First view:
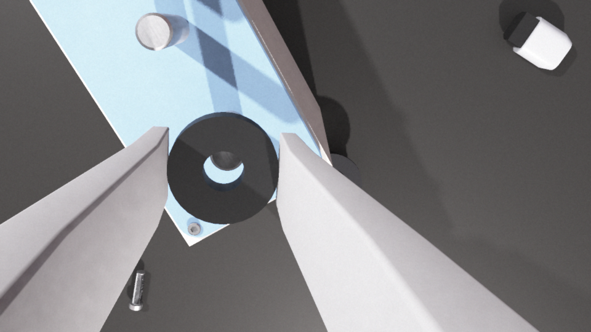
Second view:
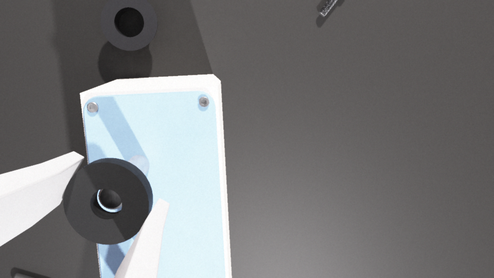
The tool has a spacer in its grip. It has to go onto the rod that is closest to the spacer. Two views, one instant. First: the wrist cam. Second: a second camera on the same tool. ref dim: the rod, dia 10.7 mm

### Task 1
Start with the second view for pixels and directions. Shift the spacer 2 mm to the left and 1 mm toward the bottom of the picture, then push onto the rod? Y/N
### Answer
Yes. It's already straight, so go ahead.
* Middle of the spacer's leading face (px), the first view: (223, 164)
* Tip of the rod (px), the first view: (227, 154)
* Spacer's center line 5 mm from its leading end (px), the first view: (223, 168)
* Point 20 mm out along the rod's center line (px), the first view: (225, 171)
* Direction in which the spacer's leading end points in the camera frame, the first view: [-0.11, -0.24, 0.96]
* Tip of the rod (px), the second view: (111, 197)
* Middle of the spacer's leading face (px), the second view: (112, 197)
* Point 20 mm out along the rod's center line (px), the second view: (96, 214)
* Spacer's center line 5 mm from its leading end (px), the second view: (108, 201)
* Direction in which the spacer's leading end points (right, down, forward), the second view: [0.00, -0.17, 0.99]
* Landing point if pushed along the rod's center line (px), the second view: (115, 194)
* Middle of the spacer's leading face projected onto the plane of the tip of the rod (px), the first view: (224, 160)
